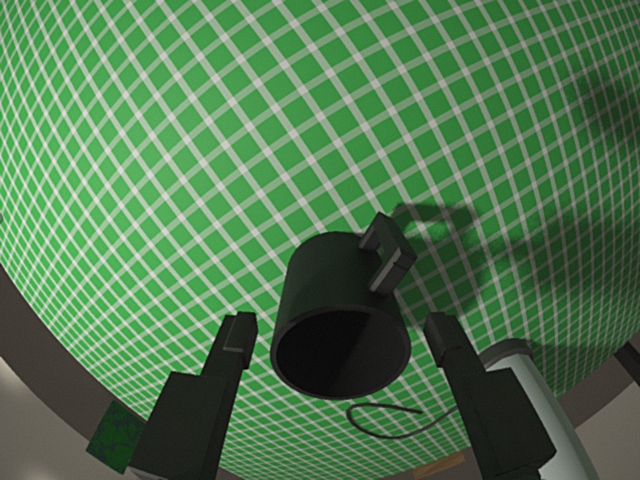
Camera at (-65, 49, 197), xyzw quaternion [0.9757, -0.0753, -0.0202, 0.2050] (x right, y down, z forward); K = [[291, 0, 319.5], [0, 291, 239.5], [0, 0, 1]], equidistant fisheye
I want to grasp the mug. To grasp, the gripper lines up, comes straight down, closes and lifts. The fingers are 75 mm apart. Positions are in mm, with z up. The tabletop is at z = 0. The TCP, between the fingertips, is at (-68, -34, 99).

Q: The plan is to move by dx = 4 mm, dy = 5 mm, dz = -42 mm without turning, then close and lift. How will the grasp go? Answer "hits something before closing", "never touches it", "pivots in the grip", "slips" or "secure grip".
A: secure grip

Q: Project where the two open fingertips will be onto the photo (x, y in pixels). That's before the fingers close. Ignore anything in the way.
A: (275, 265) and (409, 266)

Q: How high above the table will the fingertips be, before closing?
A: 57 mm
